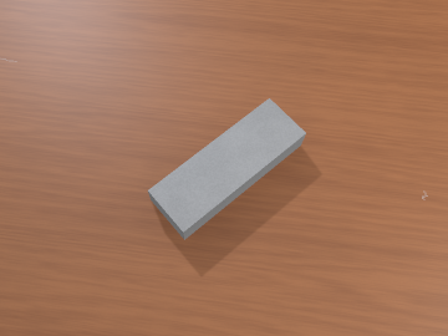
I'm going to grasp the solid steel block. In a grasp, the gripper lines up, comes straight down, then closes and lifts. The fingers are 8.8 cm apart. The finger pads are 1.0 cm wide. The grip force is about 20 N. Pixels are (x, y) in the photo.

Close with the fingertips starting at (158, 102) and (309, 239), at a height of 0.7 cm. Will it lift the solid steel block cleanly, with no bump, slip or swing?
Yes
